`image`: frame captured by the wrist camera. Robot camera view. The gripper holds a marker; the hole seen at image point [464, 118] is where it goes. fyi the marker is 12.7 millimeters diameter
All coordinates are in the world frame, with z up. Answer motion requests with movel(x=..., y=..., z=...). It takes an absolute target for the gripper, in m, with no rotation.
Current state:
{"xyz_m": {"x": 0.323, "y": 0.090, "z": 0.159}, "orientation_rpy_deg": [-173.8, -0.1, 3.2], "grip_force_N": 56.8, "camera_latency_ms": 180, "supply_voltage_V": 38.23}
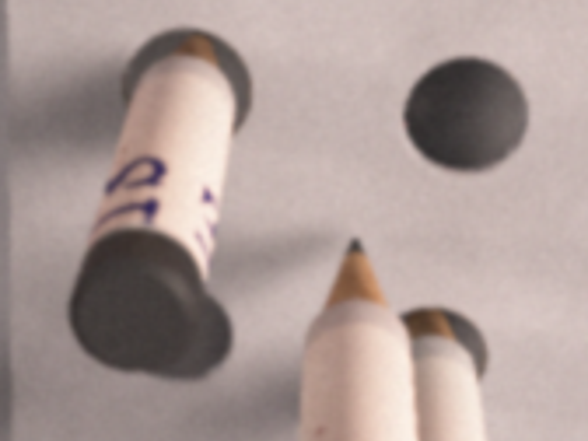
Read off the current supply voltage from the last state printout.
38.23 V
